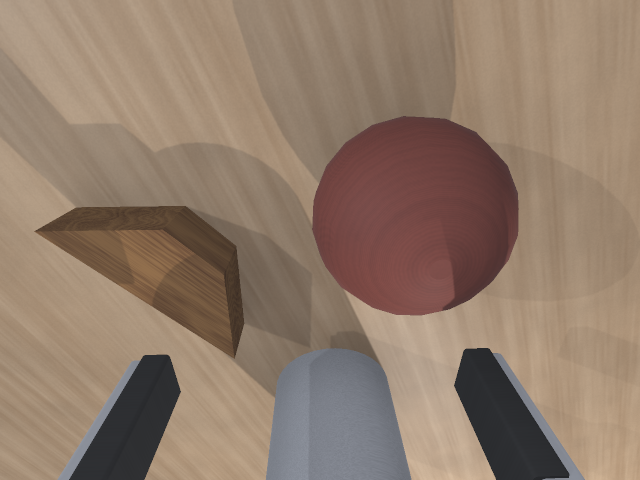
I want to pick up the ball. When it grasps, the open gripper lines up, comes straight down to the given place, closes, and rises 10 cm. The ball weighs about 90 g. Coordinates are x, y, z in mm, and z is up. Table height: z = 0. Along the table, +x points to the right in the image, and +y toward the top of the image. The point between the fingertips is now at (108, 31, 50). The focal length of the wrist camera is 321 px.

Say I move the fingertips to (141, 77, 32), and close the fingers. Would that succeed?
Yes.

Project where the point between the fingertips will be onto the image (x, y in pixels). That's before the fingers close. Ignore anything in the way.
(408, 240)

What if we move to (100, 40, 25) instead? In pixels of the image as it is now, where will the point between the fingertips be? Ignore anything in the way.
(299, 311)
